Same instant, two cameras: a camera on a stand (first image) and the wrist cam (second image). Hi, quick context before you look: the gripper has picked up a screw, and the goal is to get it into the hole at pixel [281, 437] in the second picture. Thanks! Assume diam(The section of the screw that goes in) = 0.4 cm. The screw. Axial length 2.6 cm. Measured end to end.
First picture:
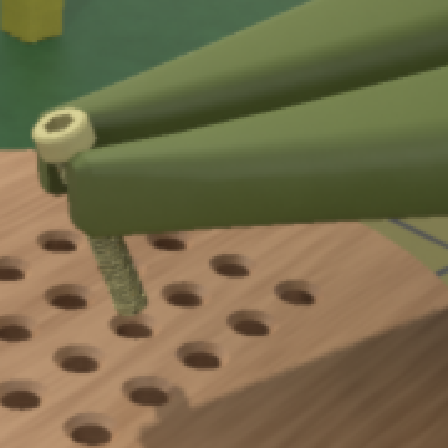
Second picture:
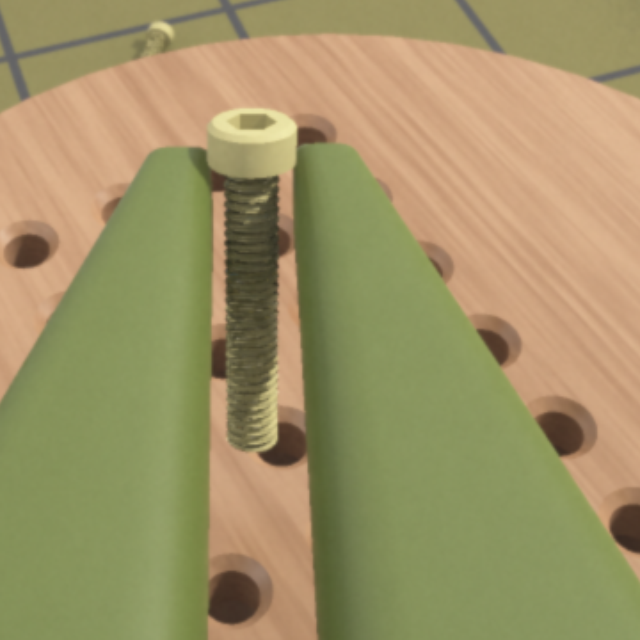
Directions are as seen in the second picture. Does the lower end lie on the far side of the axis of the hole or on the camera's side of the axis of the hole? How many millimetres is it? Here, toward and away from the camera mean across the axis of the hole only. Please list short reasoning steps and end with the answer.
The second picture: lower end at x=252, y=439, hole at x=281, y=437
The first picture: lower end at x=132, y=306, hole at x=80, y=358
Let g be the gap along the axis, d the offset away from the second picture's camera, and s the offset to the right in the second picture
s ≈ -2.3 mm
In the second picture it looks -0.2 mm out along the axis: 0.57 g + 0.82 d + 0.01 s = -0.2
In the first picture it looks 6.2 mm out along the axis: 0.85 g - 0.2 d + 0.49 s = 6.2
Solving: g = 7.4 mm, d = -5.3 mm
Answer: camera's side, 5.3 mm

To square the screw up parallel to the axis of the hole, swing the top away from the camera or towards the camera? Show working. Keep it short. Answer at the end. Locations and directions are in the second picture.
If it were straight, the screw would be seen about 35° from end-on
It's seen about 56° from end-on
Its top leans 56 - 35 = 21° away from the camera, so its lower end points towards the camera
Answer: towards

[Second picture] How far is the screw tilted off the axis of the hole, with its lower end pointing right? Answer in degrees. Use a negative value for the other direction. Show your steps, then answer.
Lower end at x=252, y=439
20 mm back along its center line: x=251, y=198
If it were straight, that would be at x=248, y=263
The difference has a component of 3.0 px right
At about 14.66 px/mm, that's 3.0 / 14.66 = 0.2 mm
Its top leans asin(0.2 / 20) = 1° that way, so its lower end points left
Answer: -1

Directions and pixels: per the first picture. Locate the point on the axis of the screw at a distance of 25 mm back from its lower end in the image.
x=61, y=129

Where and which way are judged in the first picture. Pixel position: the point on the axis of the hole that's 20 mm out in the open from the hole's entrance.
x=85, y=205

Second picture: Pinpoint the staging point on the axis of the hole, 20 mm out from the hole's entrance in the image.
x=281, y=276

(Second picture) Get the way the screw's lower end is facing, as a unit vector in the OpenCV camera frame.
[0.01, 0.92, 0.39]

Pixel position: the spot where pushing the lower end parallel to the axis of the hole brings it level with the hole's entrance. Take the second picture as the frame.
x=253, y=492

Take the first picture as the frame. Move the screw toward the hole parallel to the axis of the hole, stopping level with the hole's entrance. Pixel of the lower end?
x=129, y=360

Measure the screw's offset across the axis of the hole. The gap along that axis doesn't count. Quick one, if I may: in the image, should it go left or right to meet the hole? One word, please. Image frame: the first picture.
left

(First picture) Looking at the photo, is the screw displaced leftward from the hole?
No
